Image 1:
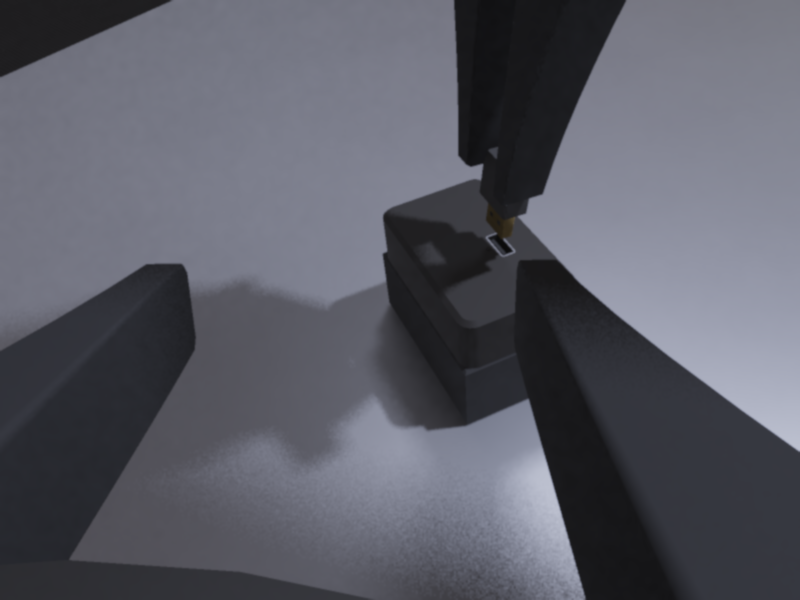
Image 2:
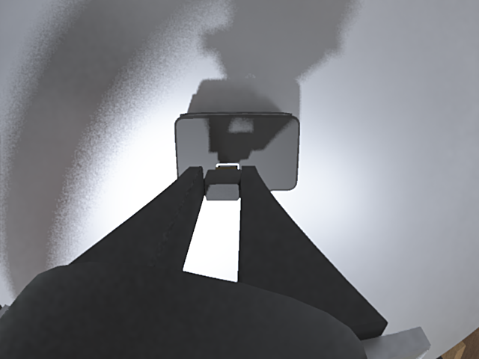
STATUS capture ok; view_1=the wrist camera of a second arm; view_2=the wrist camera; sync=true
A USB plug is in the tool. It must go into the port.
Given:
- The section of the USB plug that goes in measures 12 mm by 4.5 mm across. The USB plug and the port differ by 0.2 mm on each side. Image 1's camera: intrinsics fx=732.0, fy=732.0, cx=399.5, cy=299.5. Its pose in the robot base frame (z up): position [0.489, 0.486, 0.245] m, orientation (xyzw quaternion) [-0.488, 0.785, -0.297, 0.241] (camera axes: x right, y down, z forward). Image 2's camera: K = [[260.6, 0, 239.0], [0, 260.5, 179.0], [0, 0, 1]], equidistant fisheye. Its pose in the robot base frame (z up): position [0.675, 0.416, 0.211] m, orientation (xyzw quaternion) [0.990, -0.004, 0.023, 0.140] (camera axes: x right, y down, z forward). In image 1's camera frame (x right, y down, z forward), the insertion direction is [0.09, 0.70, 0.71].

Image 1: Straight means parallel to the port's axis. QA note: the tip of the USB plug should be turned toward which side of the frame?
Right
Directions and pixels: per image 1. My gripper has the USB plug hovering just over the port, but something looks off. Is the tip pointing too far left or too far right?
Too far left.
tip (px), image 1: [498, 228]
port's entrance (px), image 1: [500, 244]
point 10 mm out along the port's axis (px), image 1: [500, 224]
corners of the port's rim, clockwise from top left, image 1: [486, 237], [498, 233], [514, 251], [502, 256]
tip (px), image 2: [226, 170]
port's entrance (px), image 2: [227, 168]
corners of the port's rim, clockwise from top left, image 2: [217, 165], [237, 164], [237, 172], [217, 172]
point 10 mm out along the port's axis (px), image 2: [227, 172]
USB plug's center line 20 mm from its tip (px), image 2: [223, 183]
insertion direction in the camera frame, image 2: [-0.05, -0.28, 0.96]
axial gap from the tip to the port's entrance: 9.3 mm
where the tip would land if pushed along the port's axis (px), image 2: [226, 166]
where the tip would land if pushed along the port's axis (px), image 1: [498, 247]
